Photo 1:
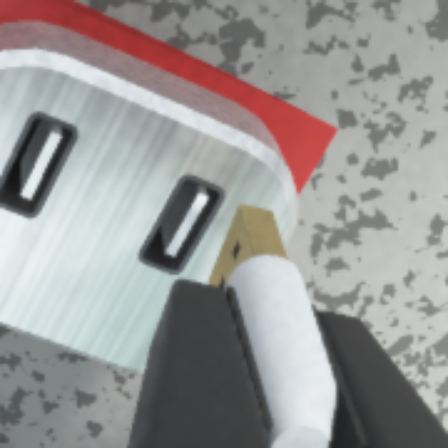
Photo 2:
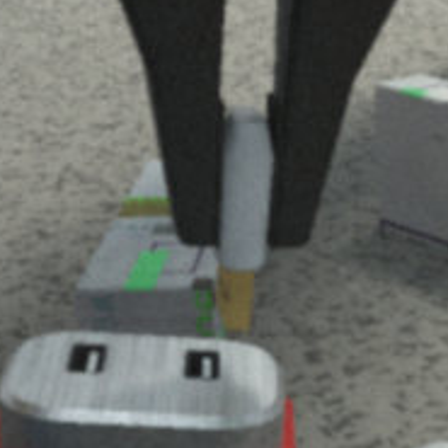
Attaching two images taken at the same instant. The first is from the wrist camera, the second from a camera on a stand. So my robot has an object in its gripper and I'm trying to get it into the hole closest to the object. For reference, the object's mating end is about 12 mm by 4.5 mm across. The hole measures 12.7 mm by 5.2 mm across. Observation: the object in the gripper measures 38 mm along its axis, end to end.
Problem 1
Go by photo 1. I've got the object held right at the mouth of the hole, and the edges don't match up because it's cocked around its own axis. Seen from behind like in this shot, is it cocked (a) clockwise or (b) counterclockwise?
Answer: b
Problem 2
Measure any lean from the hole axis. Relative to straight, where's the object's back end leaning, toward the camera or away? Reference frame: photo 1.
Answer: It's leaning away from the camera.
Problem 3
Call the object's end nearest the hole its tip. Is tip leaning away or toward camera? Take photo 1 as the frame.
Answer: toward
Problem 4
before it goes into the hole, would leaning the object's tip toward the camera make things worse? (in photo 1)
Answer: yes
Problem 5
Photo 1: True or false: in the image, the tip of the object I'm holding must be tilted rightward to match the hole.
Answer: False
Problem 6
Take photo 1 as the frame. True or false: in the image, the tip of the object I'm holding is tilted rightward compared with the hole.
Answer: True
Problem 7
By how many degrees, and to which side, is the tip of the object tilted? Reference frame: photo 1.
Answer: 1.8° to the right
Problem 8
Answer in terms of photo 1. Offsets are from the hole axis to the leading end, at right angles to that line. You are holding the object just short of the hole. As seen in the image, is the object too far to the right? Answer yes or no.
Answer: Yes
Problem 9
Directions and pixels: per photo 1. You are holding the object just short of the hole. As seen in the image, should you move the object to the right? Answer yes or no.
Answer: No
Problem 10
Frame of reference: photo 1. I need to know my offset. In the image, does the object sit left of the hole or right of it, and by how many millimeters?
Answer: Right of it, 6 mm
